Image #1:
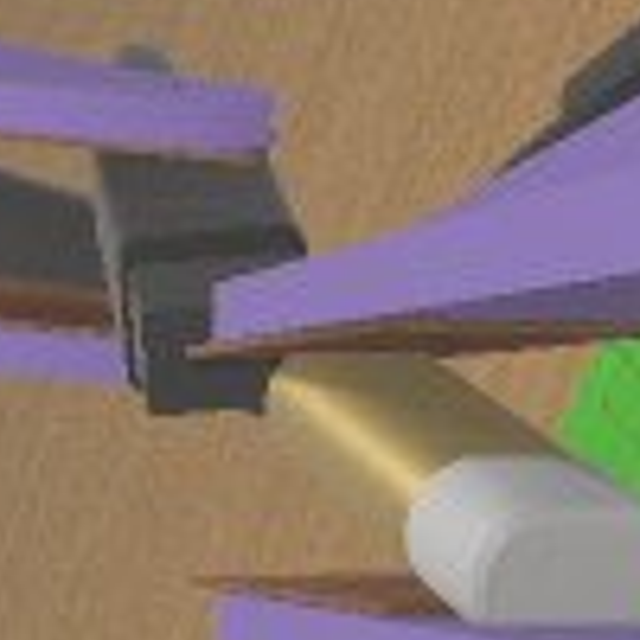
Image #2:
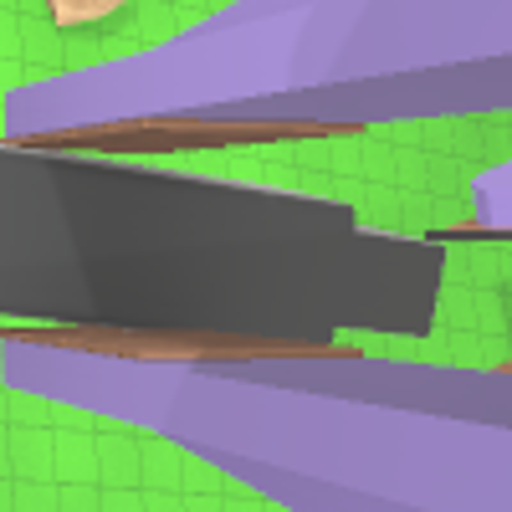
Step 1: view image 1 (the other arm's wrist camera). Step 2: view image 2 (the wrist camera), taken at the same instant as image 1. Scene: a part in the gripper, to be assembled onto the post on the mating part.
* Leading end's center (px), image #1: [231, 358]
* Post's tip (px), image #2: [449, 236]
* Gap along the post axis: 8 mm
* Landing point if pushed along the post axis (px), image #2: [449, 279]
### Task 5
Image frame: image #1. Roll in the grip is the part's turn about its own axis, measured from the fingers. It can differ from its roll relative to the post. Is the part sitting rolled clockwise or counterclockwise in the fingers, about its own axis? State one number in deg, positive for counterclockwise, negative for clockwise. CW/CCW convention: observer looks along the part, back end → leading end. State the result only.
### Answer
-9
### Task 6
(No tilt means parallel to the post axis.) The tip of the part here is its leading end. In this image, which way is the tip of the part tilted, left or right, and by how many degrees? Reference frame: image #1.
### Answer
Left, 10 degrees
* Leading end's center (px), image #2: [393, 280]
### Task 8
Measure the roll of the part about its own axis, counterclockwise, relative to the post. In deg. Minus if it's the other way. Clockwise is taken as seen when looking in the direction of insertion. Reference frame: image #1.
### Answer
-9
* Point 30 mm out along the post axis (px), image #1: [159, 244]
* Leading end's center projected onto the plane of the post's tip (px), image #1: [261, 384]
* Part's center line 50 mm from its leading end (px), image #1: [171, 169]
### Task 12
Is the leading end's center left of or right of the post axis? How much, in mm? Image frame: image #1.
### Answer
0 mm
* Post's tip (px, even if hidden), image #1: [266, 329]
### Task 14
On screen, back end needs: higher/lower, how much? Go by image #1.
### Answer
Lower, 6°
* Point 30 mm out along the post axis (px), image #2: [212, 234]
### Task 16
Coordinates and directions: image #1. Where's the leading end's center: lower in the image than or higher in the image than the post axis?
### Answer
Lower
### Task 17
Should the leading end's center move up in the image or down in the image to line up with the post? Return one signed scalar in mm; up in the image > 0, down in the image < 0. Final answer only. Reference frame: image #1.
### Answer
+4
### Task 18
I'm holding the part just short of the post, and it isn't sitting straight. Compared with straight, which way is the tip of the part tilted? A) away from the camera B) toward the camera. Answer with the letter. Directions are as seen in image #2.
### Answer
B
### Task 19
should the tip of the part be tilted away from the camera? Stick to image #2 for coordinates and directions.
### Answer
yes
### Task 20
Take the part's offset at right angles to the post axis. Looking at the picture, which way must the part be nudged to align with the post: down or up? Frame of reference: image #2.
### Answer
Up
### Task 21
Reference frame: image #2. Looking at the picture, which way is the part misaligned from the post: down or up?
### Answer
Down
